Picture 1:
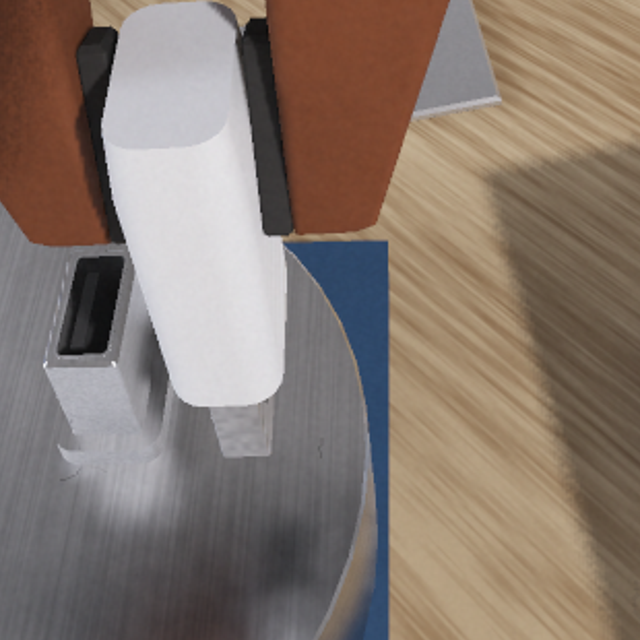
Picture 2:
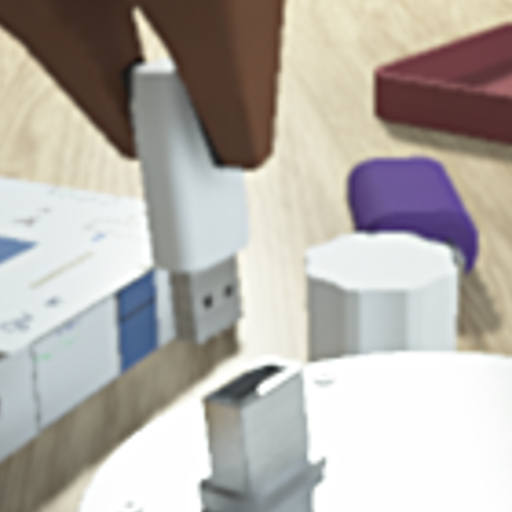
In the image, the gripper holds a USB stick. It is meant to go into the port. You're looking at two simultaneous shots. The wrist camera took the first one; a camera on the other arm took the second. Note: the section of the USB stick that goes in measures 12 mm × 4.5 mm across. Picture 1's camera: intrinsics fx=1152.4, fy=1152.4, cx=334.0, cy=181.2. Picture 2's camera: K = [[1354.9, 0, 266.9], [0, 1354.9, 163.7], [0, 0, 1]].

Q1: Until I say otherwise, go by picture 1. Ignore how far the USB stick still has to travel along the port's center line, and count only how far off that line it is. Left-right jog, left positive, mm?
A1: 11.9 mm

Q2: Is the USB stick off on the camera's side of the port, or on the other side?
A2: the camera's side
